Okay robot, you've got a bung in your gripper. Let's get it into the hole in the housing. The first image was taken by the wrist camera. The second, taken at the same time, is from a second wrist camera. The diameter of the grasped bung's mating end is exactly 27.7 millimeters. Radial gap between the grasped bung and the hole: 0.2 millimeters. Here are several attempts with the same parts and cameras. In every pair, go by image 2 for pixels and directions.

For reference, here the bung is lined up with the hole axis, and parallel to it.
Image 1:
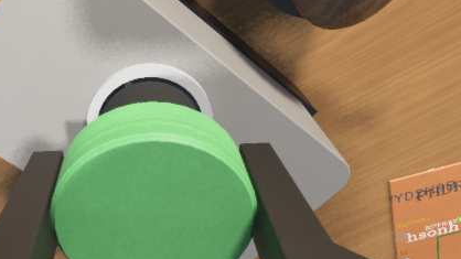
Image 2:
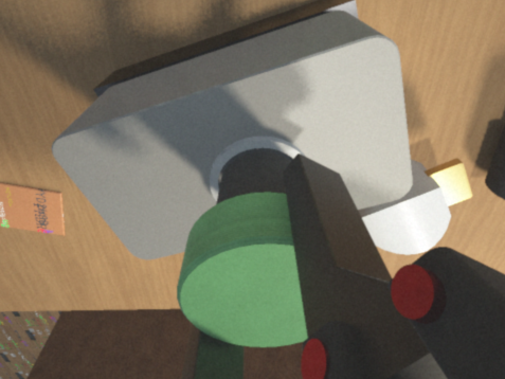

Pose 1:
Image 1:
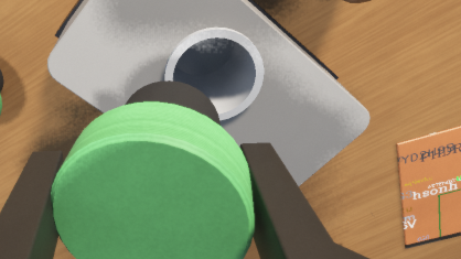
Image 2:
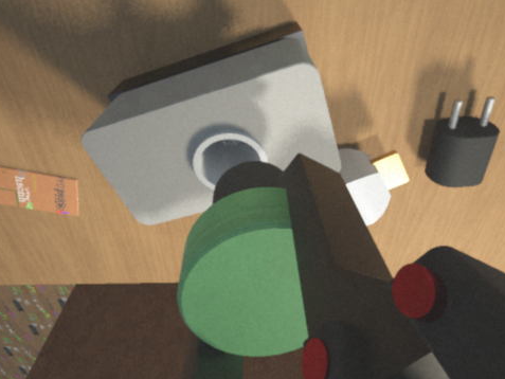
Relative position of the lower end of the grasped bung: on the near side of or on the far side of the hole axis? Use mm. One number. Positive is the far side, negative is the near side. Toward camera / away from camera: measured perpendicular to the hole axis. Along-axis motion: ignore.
-15

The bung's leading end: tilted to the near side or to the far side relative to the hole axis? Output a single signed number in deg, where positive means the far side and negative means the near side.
9

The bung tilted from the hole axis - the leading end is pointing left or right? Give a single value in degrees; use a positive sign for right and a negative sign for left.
-4

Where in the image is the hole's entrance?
(230, 165)

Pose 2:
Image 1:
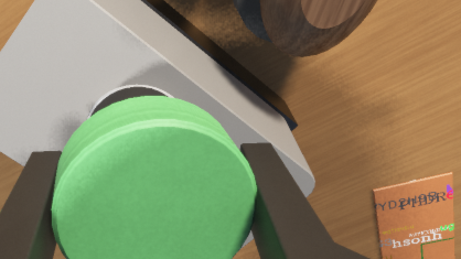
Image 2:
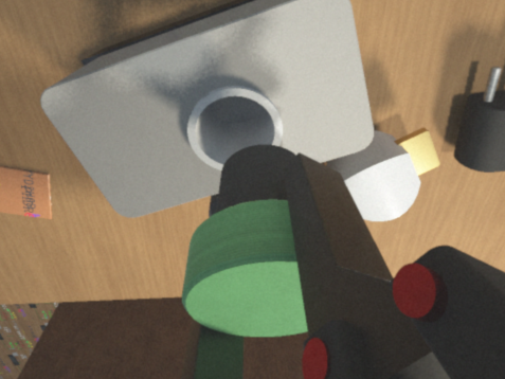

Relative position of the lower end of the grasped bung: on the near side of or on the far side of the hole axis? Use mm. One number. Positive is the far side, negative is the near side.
7

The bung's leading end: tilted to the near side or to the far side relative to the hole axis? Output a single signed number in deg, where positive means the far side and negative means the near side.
-11

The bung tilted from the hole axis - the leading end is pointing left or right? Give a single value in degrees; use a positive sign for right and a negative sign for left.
1

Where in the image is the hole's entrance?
(235, 133)

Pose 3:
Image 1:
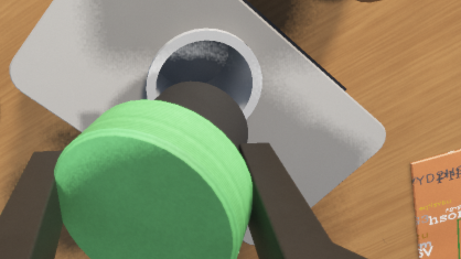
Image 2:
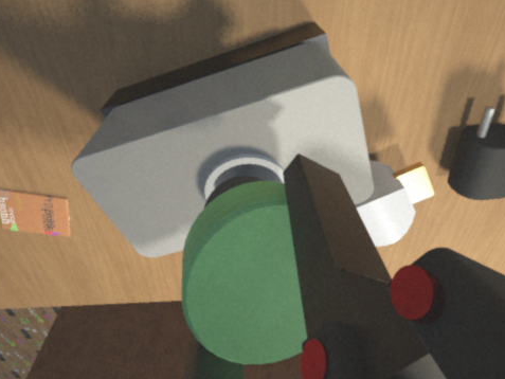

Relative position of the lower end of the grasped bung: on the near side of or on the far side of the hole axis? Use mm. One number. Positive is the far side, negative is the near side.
-6

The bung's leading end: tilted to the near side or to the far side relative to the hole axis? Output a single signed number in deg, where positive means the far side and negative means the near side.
22

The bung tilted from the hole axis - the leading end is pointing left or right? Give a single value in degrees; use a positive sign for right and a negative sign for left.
-10

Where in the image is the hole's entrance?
(248, 192)

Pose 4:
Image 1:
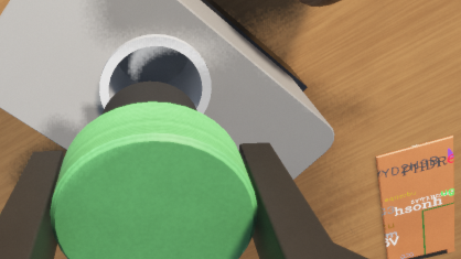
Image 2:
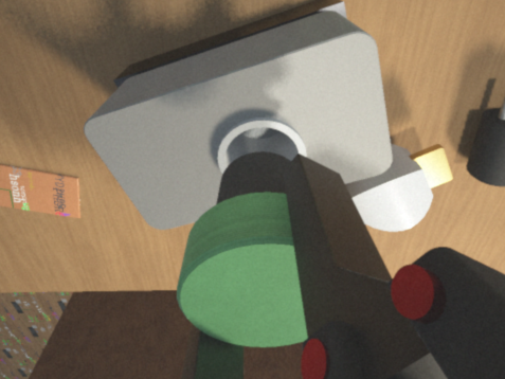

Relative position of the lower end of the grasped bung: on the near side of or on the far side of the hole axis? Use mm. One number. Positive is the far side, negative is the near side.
-3

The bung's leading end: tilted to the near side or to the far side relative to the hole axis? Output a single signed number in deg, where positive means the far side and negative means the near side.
0

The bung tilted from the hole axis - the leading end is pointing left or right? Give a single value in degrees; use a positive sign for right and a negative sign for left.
0

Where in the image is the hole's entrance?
(262, 159)
